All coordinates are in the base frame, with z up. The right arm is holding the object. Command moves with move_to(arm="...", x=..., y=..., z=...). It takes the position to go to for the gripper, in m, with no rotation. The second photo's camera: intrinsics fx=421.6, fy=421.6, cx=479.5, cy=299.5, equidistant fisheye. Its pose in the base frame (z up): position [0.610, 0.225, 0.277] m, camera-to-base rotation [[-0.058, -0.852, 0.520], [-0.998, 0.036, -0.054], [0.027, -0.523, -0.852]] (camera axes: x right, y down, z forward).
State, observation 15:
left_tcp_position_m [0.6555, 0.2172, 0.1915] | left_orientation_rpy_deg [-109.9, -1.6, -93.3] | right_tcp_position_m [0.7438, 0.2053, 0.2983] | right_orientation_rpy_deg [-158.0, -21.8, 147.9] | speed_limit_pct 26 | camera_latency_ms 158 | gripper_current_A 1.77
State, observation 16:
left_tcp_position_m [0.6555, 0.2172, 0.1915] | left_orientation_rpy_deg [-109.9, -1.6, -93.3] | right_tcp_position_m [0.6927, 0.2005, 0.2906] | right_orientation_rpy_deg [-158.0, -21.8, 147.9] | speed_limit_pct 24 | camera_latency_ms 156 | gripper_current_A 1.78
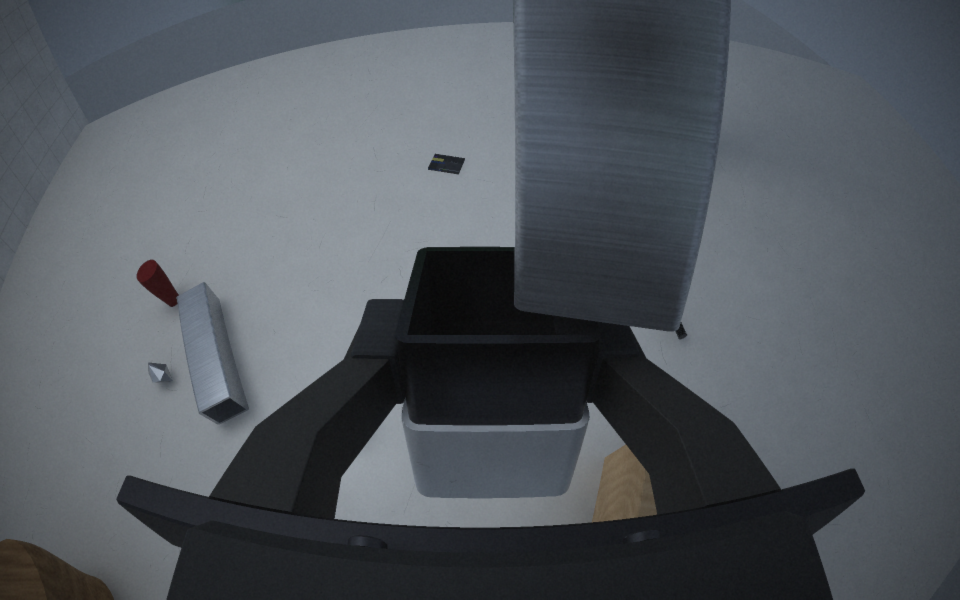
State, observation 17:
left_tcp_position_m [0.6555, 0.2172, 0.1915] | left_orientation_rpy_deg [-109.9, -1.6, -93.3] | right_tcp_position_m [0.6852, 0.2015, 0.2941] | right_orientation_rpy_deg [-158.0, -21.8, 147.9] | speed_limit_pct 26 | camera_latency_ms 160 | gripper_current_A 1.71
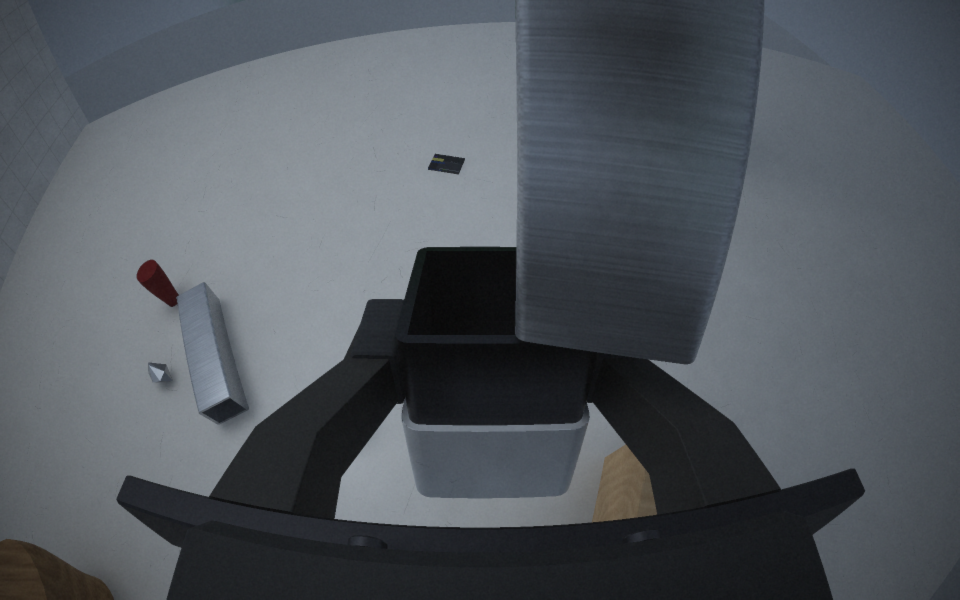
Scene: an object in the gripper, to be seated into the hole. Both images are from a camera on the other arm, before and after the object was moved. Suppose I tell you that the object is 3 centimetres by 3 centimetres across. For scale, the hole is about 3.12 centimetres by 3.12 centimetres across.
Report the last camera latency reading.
160 ms
